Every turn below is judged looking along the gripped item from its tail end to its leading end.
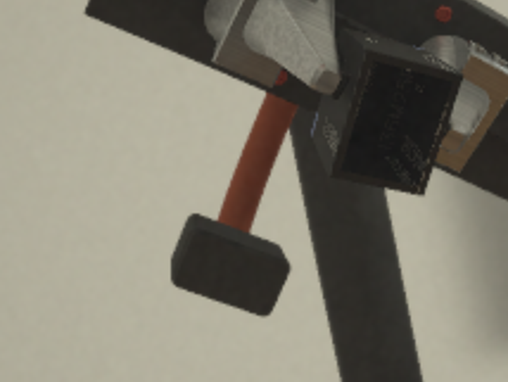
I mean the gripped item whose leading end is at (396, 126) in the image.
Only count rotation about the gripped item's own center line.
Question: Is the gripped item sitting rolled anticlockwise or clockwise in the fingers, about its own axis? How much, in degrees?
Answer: clockwise, 11.3°
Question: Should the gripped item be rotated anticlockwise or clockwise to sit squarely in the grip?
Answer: anticlockwise
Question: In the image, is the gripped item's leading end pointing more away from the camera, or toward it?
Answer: toward
